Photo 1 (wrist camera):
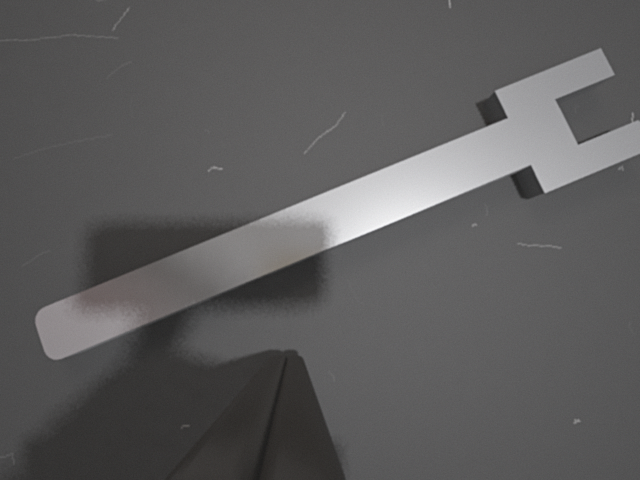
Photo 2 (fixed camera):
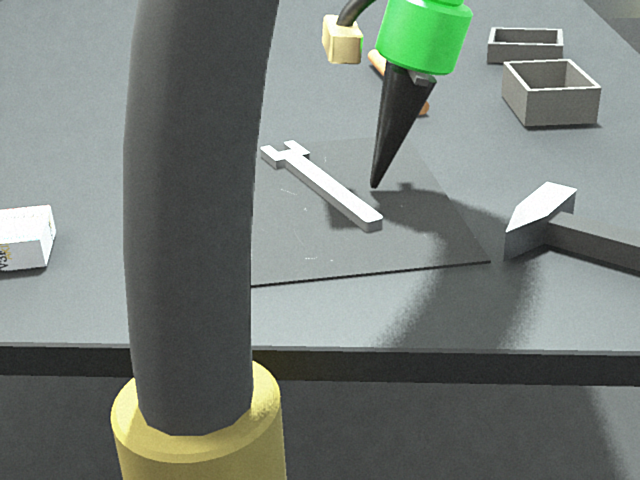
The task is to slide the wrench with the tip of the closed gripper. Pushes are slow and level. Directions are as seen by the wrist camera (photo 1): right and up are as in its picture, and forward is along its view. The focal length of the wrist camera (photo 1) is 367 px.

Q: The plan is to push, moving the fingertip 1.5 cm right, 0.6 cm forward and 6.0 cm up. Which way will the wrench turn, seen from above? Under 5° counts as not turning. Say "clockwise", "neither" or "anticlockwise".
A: clockwise

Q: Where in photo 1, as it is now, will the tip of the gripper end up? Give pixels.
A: [336, 166]

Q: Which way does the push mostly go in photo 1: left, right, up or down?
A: up

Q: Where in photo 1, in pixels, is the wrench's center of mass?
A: [367, 205]

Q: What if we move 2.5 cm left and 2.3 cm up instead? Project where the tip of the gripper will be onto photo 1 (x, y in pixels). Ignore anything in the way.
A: [202, 283]
